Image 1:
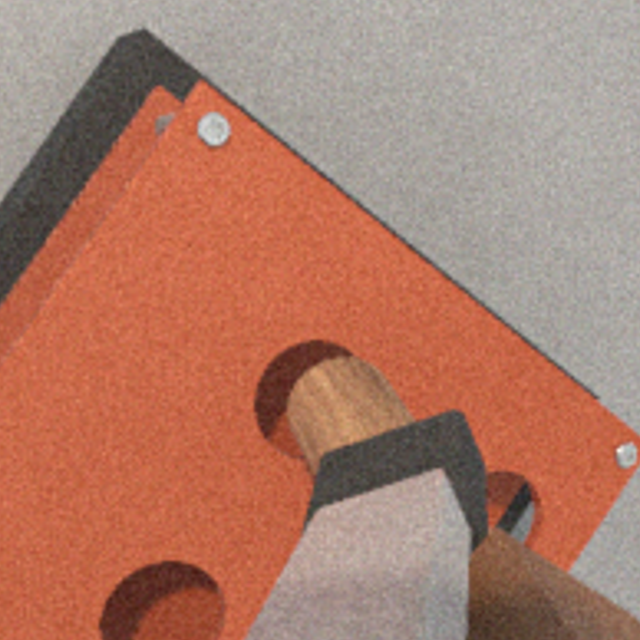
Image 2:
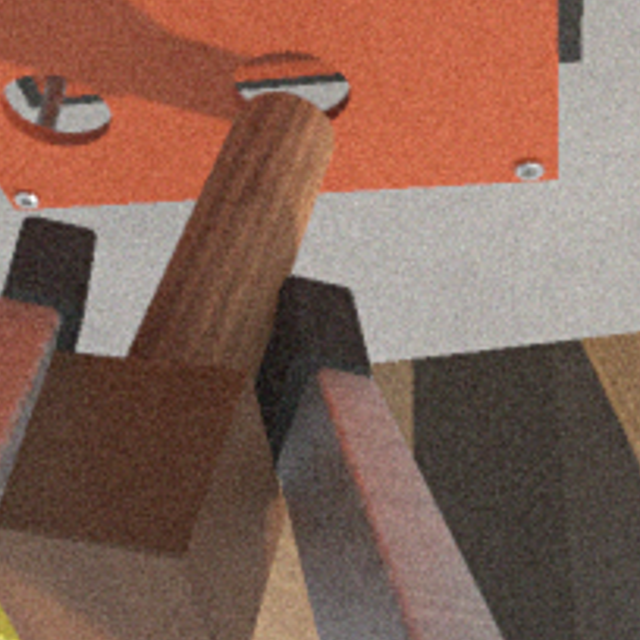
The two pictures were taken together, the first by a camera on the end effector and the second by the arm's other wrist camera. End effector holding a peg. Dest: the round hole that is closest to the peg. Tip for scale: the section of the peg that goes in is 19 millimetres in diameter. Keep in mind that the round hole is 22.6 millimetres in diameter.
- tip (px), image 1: [339, 405]
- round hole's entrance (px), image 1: [314, 401]
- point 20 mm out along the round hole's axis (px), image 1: [353, 426]
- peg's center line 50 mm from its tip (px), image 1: [440, 573]
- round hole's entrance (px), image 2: [290, 92]
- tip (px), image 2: [284, 133]
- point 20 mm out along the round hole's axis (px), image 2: [282, 178]
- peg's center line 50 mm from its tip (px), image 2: [204, 333]
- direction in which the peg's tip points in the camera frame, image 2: [0.30, -0.63, 0.71]
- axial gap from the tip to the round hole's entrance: 8 mm
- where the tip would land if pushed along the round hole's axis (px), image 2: [287, 98]
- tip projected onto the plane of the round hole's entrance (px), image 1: [323, 395]

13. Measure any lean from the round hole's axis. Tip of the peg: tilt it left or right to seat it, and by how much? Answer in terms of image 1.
Left by 3°

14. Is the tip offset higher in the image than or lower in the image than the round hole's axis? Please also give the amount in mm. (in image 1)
higher, 1 mm

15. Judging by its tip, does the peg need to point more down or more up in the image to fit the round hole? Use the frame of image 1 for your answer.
down

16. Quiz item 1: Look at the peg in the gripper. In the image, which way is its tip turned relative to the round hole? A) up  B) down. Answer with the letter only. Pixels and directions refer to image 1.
A

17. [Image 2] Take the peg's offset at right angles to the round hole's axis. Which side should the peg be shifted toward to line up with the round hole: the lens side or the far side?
the lens side

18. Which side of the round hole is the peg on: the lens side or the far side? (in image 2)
the far side

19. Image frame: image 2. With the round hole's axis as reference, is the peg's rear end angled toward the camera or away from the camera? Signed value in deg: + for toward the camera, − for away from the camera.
+12
